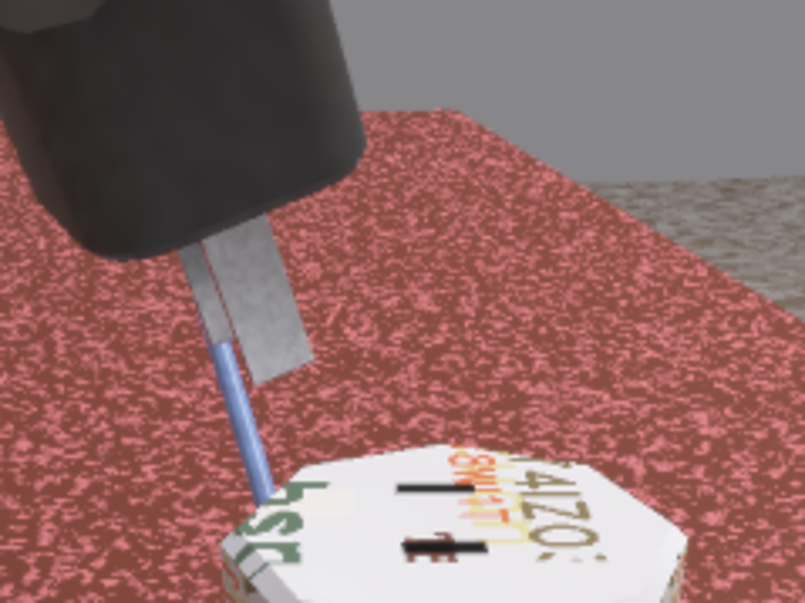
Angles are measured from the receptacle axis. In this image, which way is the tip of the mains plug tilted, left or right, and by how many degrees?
Right, 15 degrees

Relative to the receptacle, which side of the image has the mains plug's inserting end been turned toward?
Right

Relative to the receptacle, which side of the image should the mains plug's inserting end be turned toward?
Left

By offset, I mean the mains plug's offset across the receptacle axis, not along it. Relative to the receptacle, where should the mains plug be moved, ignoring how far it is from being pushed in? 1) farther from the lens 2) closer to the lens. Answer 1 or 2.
2

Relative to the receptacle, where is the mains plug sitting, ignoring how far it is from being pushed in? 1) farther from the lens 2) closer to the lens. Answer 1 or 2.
1

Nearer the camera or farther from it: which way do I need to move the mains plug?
Nearer the camera.

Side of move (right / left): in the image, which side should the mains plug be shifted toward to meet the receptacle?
Right

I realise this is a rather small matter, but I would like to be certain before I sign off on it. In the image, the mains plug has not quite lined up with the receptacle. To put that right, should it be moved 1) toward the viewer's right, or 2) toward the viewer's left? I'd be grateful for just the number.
1

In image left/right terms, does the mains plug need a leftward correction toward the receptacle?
No

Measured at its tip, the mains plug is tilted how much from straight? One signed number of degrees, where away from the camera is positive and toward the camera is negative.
+7°

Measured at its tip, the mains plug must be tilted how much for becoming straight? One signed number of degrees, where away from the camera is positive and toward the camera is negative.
-7°

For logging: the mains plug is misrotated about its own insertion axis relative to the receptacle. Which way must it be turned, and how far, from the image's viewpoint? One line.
clockwise 22 degrees

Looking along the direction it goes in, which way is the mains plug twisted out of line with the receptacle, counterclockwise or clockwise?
It's twisted 22° counterclockwise out of line.
